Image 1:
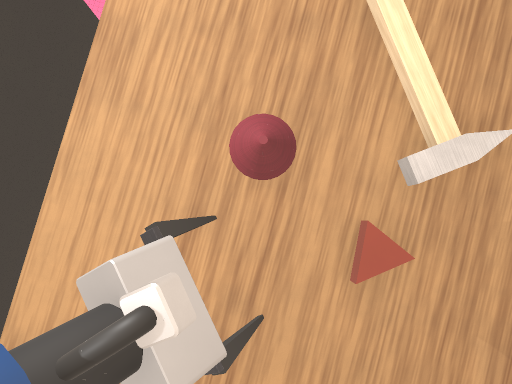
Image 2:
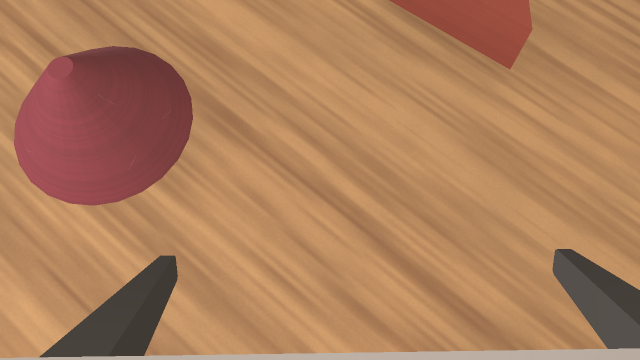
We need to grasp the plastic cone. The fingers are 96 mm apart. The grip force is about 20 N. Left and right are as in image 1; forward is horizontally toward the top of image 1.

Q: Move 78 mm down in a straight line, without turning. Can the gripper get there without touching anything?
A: No.
